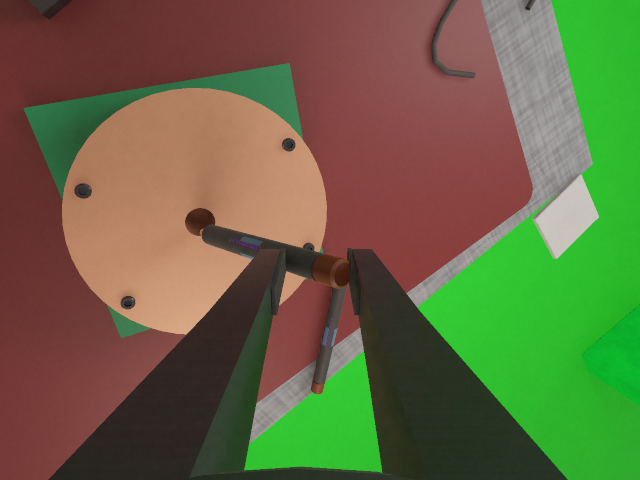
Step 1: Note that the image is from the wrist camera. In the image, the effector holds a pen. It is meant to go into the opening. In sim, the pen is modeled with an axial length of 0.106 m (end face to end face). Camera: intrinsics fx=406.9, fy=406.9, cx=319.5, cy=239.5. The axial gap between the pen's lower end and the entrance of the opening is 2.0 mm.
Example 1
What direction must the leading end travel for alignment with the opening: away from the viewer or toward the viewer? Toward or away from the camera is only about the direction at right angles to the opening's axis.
toward

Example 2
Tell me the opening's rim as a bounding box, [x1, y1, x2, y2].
[185, 208, 215, 236]

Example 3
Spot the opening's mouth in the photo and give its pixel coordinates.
[200, 222]

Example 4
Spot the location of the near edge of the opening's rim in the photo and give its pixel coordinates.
[196, 208]

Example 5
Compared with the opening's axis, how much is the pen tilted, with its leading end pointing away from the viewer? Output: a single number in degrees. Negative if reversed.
2.9

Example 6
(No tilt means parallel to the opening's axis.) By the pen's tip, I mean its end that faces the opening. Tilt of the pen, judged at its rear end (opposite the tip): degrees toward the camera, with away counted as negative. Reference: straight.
2.9°

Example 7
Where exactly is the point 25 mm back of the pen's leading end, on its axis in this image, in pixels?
[223, 238]

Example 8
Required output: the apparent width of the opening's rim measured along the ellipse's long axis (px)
30 px

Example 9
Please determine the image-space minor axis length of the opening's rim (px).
28 px

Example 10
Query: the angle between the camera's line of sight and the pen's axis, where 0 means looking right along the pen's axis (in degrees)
26.0 degrees

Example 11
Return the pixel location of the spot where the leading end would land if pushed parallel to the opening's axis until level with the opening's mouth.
[199, 230]

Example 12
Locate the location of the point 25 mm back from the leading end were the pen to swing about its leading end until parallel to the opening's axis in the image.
[204, 247]

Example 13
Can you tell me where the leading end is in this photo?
[199, 231]

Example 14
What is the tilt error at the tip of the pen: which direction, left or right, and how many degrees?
Left, 21.9°

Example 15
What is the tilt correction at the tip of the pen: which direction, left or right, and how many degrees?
Right, 21.9°

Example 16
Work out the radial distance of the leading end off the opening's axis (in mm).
4.2 mm
